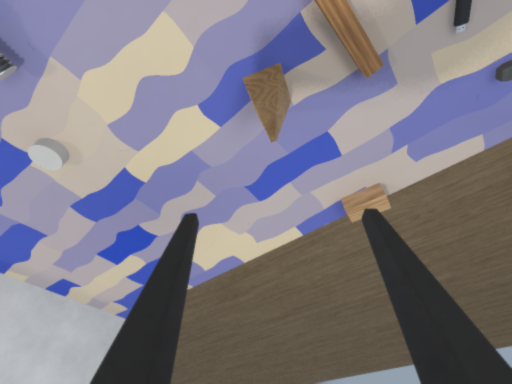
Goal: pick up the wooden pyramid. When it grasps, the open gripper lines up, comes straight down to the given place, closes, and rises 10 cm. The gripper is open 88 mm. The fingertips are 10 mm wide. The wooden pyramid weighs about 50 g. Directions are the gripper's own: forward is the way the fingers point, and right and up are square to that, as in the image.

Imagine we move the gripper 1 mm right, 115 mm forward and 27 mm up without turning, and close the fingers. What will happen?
The fingers miss it, and close on air.
